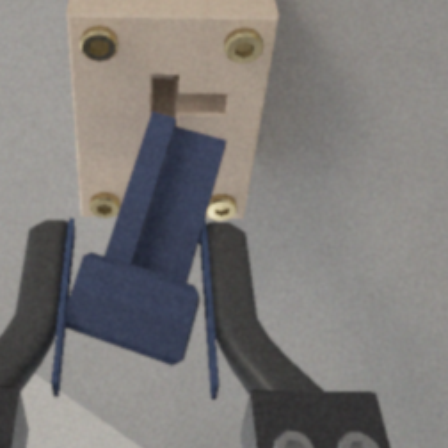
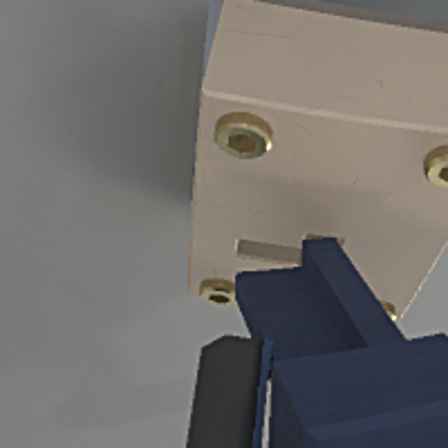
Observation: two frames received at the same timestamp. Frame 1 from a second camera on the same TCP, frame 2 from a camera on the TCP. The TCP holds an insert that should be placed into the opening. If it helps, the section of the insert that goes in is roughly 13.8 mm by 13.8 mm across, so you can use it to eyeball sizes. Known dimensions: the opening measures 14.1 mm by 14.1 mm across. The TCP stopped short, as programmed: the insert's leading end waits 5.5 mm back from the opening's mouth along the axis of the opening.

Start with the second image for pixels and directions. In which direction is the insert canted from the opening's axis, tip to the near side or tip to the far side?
far side
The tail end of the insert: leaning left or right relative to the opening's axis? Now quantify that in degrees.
right, 19°
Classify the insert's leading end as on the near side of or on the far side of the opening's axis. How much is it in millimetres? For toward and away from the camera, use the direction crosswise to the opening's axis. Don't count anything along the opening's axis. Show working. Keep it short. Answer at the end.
The second image: tip at (283, 281), opening at (285, 255)
The first image: tip at (189, 133), opening at (189, 104)
Let g be the gap along the axis, d the offset away from the second image's camera, and s the offset to the right in the second image
s ≈ 0.2 mm
In the second image it looks 3.7 mm out along the axis: 0.87 g + 0.49 d = 3.7
In the first image it looks 5.3 mm out along the axis: 0.68 g - 0.74 d - 0.02 s = 5.3
Solving: g = 5.5 mm, d = -2.1 mm
So: near side, 2.1 mm
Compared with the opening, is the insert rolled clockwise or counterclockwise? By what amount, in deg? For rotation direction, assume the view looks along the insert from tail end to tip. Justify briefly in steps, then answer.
Across its tip, its midline runs from (235, 285) to (330, 275)
Matched to the opening, that would run from (235, 284) to (330, 276)
So it's rolled about 1° counterclockwise
So: counterclockwise, 1°
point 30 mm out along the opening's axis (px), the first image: (198, 235)
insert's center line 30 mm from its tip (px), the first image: (140, 296)
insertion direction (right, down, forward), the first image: [0.01, -0.64, 0.77]
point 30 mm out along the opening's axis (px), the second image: (266, 447)
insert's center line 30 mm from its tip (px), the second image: (363, 425)
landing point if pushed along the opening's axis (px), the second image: (287, 248)
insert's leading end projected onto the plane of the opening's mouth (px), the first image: (188, 113)
